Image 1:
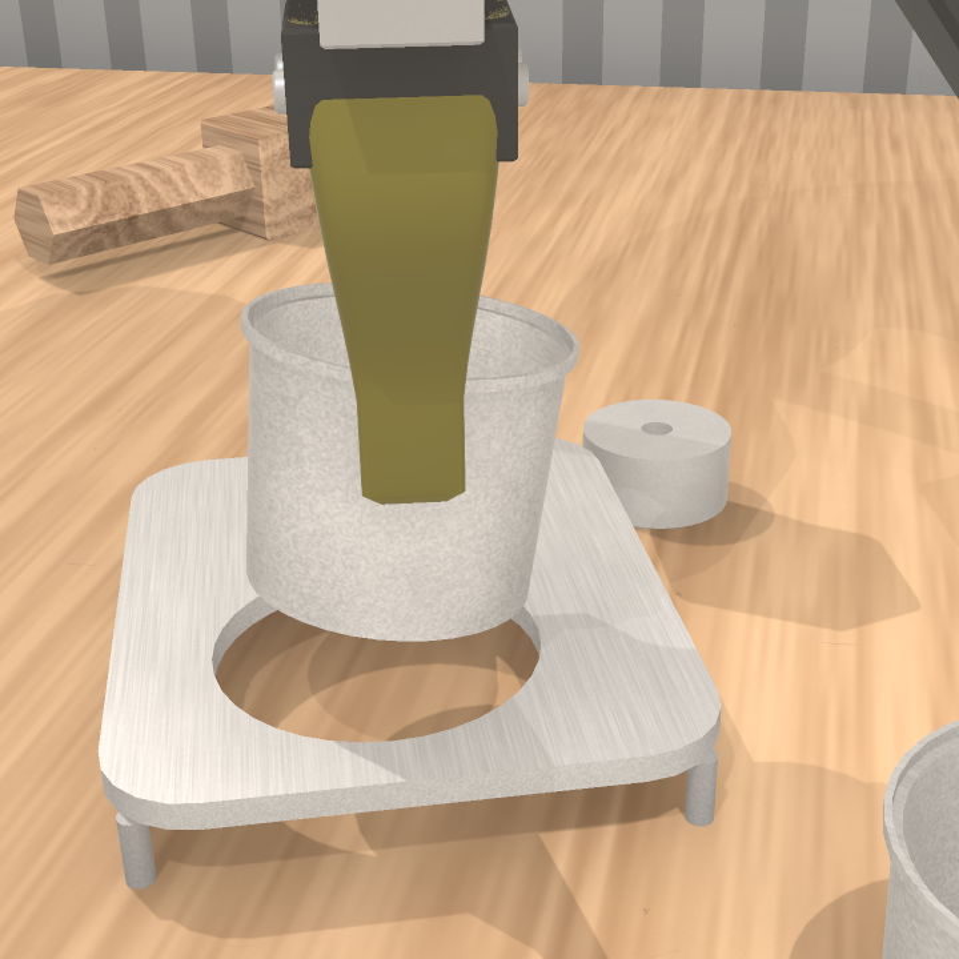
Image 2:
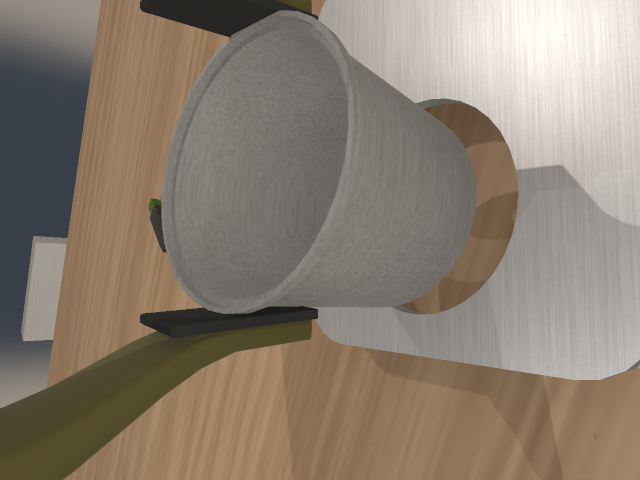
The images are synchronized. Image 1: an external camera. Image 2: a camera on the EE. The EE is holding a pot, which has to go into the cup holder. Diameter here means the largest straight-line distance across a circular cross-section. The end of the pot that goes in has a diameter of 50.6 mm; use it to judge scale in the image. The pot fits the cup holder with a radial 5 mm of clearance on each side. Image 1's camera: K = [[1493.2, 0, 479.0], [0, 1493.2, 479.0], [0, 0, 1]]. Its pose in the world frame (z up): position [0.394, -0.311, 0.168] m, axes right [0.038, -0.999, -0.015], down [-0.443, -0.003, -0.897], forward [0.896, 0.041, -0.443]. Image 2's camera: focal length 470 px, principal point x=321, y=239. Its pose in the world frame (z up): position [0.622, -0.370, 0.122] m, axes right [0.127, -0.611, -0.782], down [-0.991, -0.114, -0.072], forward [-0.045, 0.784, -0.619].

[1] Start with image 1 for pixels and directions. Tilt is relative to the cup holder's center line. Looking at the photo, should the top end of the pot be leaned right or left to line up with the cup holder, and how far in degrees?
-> Left, 7°
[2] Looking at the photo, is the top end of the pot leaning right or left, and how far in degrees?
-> Right, 7°
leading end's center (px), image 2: x=383, y=208
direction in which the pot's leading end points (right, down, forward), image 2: [0.69, 0.15, 0.71]
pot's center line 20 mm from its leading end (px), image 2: x=331, y=191
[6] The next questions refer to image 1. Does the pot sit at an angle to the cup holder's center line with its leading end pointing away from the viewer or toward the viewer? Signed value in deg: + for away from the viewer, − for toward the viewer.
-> -4
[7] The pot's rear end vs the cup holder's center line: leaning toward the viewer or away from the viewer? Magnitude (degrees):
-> 4° away
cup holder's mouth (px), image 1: x=377, y=644
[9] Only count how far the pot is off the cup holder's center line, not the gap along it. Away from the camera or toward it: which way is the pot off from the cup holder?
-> toward
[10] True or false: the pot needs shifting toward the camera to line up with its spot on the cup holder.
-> False
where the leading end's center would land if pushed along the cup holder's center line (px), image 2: x=423, y=214
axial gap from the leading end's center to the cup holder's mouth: 16.2 mm
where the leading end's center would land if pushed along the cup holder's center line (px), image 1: x=392, y=650
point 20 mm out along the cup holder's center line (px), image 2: x=365, y=197
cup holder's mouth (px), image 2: x=416, y=206
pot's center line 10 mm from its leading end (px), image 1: x=393, y=523
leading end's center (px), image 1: x=388, y=574
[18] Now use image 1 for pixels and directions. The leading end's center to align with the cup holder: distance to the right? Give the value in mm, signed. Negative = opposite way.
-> -2.7
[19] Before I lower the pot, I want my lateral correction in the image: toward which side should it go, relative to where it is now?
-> The left.
